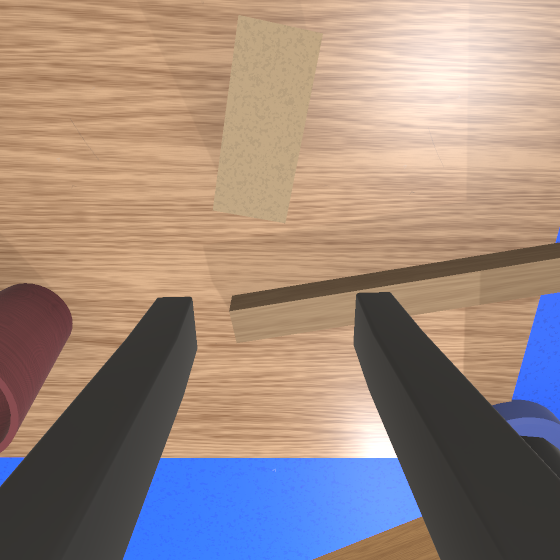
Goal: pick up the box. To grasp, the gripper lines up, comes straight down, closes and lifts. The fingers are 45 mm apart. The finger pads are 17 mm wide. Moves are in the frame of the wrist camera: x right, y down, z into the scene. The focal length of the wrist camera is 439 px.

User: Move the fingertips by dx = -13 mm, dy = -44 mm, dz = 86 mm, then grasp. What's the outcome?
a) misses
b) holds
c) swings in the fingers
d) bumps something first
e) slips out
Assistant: b
